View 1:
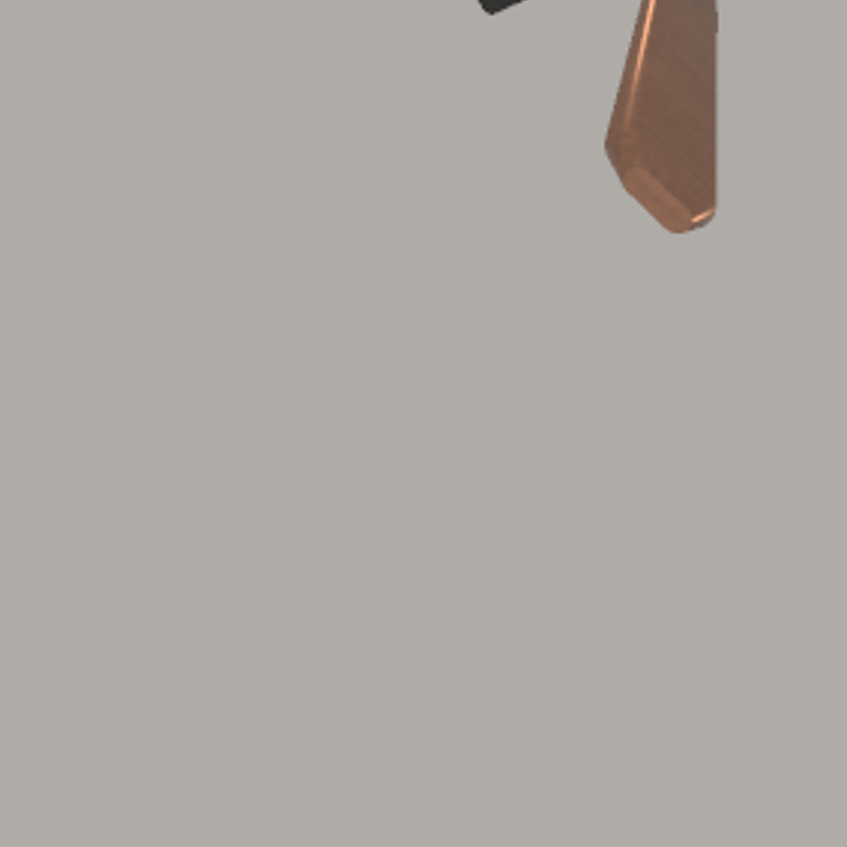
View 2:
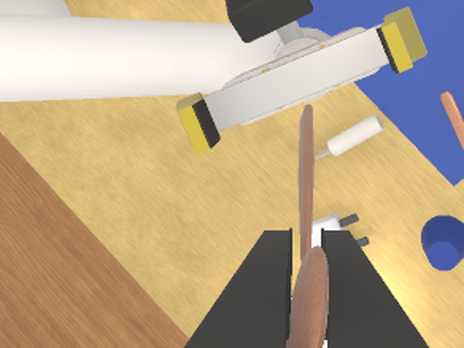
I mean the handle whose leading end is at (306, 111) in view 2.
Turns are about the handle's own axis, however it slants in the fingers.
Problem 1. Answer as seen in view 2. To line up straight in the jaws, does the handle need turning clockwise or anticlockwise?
anticlockwise
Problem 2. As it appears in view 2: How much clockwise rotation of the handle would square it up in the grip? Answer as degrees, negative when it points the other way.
-17
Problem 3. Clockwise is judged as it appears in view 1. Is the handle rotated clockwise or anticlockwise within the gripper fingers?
anticlockwise
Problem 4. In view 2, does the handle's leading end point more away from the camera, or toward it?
away
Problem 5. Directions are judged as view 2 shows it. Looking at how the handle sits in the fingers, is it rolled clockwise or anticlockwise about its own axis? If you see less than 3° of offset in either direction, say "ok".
clockwise
